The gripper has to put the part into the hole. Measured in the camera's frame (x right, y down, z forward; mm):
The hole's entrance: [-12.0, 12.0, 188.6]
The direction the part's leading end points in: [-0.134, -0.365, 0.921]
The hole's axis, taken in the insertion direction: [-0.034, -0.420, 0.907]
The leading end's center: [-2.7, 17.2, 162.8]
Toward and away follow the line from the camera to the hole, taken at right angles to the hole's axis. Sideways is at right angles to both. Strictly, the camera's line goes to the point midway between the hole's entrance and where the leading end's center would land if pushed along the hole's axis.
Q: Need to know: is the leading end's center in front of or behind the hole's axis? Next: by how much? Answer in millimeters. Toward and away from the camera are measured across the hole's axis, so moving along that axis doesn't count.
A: In front, 6.3 mm
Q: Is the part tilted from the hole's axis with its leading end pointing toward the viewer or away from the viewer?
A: Away
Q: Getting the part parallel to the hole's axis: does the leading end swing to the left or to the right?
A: Right
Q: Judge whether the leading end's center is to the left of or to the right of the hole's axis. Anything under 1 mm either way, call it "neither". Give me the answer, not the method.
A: Right
